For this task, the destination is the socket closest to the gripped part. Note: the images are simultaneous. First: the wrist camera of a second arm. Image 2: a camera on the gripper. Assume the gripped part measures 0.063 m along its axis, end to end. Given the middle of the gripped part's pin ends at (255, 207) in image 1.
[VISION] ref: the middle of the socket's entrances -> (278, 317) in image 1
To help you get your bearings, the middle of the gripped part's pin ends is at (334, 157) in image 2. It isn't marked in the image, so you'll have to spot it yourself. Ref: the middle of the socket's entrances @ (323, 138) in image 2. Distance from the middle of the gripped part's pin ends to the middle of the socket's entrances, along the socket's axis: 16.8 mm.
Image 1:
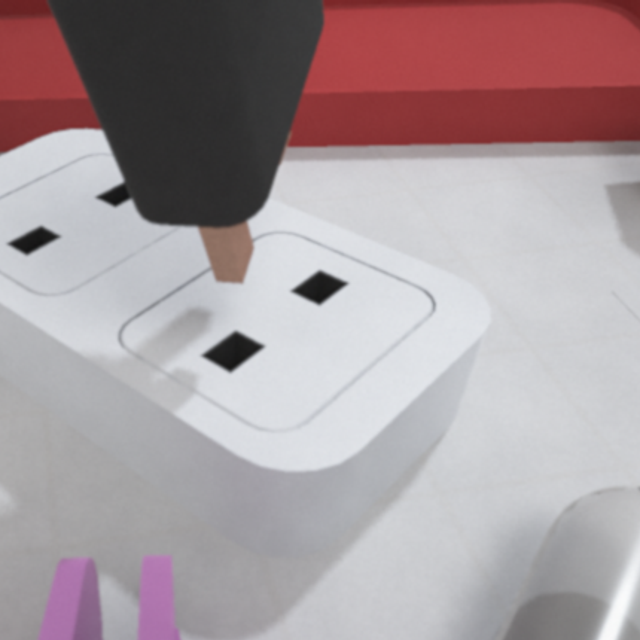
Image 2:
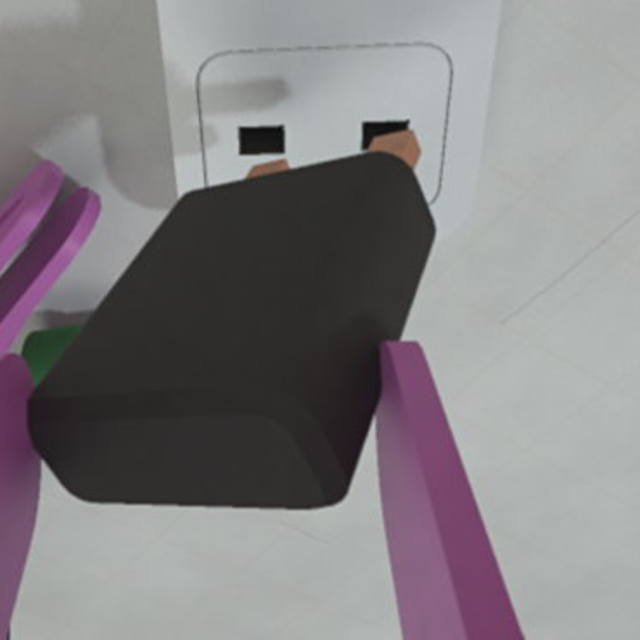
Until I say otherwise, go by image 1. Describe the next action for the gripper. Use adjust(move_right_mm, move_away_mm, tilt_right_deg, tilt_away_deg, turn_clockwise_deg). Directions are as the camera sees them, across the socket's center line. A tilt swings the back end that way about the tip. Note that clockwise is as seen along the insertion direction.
adjust(4.8, -4.0, 12, 18, 23)
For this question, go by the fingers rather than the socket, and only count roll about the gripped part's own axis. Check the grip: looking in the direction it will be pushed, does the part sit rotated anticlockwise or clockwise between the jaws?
It sits rotated anticlockwise between the jaws.
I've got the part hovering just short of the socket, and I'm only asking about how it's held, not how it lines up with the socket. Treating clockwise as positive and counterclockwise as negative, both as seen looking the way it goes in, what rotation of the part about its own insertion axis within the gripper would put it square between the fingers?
24°
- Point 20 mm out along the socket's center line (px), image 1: (289, 202)
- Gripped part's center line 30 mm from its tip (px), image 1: (211, 22)
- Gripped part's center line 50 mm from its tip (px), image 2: (211, 378)
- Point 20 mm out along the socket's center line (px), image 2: (332, 201)
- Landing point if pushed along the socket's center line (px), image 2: (326, 107)
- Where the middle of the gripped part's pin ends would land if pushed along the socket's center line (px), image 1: (249, 301)
